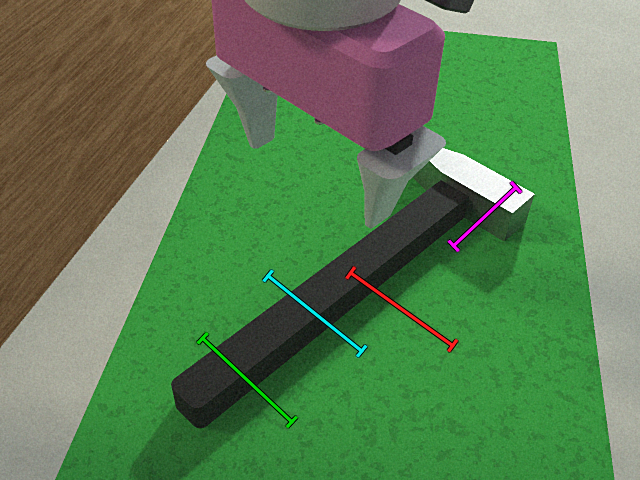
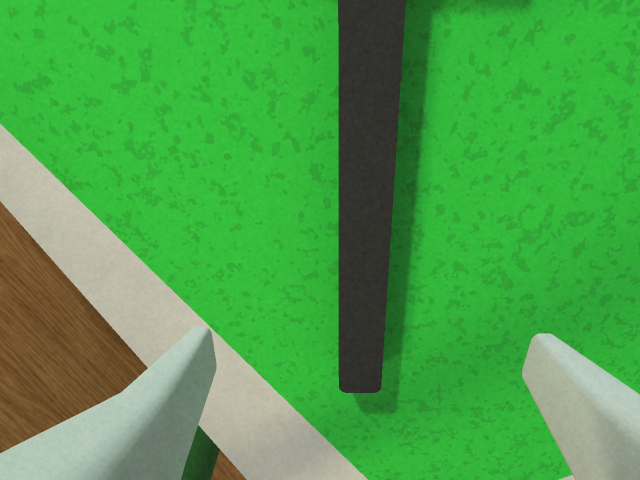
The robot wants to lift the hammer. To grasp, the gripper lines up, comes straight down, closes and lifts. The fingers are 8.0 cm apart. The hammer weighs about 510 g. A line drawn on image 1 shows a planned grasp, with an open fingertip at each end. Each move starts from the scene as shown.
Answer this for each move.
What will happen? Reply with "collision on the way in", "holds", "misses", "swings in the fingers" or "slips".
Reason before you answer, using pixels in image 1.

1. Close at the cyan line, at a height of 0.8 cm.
Open fingertips: (268, 275) and (361, 351)
Way in: clear.
The fingers overlap it by 1.2 cm from their tips.
Width at the pads: 2.3 cm
Once gripped, the pads press on it head-on.
Weight: about 510 g
Center of mass: (453, 200), 13.6 cm horizontally from the middle of where it's gripped
That's more twist than the pads can resist.
Answer: swings in the fingers

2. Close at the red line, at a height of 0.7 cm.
Open fingertips: (350, 272) and (452, 345)
Way in: a finger hits the hammer at (357, 255).
Answer: collision on the way in
